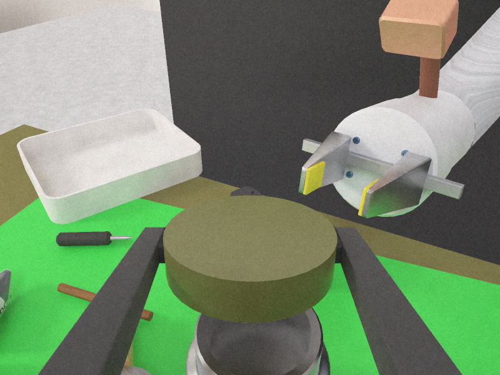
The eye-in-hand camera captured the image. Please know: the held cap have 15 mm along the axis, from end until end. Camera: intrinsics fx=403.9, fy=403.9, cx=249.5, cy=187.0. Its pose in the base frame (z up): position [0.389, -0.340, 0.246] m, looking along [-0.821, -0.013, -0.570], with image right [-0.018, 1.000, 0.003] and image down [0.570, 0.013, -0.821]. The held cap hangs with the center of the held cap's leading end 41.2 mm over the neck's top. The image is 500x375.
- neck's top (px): (258, 328)
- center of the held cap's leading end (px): (249, 266)
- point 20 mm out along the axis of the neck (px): (259, 297)
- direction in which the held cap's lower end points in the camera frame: [-0.01, 0.92, 0.39]
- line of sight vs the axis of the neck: 36°
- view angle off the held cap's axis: 56°
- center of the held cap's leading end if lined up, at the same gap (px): (260, 257)
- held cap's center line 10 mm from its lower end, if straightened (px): (249, 245)
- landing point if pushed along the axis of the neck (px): (249, 337)
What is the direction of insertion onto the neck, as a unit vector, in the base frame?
[0.00, 0.00, -1.00]
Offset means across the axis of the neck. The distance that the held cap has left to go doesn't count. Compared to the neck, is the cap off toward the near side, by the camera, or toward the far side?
Toward the near side, 4.3 mm.
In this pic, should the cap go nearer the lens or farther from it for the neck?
Farther
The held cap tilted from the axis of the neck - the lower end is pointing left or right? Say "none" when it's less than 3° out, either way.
none
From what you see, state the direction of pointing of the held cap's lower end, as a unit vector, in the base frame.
[0.21, 0.00, -0.98]
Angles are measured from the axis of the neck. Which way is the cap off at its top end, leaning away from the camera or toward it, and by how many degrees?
Away from the camera, 12°
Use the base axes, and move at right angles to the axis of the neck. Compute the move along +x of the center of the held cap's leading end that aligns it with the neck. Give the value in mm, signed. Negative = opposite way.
-4.3
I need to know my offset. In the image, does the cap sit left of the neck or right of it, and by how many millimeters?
Left of it, 3.7 mm
